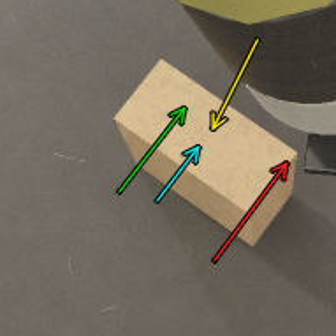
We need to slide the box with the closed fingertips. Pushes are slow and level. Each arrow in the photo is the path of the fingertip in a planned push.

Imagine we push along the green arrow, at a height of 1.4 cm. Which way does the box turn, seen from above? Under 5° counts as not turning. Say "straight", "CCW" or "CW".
CW
